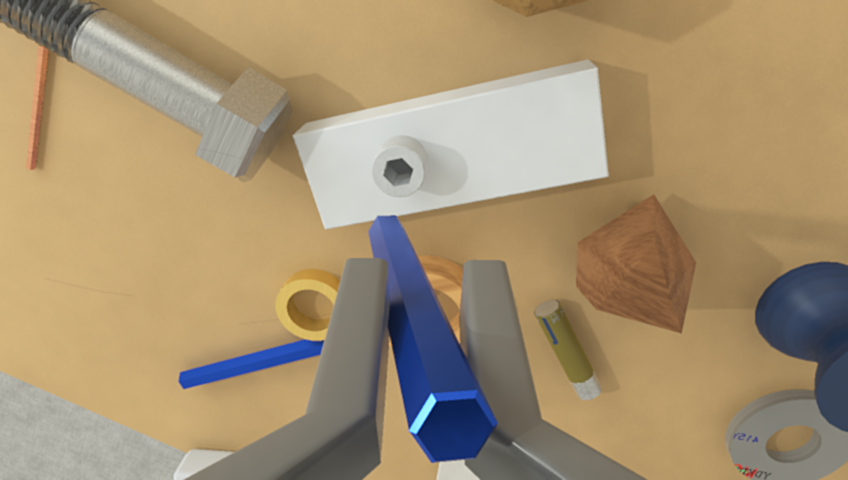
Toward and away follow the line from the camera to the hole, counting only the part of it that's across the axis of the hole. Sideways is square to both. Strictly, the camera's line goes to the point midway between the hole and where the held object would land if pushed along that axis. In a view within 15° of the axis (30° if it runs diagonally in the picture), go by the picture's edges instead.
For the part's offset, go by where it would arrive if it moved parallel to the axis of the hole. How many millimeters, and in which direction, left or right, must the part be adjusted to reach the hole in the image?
2.6 mm, left
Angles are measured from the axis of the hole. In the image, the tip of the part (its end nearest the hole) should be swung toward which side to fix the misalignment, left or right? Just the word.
right
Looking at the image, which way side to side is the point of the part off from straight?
Left
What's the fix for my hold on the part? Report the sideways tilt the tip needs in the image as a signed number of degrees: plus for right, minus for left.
8°
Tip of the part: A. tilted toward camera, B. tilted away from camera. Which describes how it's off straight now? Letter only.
B
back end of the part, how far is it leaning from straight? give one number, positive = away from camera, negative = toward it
-16°
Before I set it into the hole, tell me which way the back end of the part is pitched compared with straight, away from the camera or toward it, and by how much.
Toward the camera by 16°
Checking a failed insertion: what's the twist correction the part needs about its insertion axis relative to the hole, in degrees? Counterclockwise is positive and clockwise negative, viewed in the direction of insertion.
14°
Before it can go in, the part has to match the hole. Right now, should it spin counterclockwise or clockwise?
counterclockwise
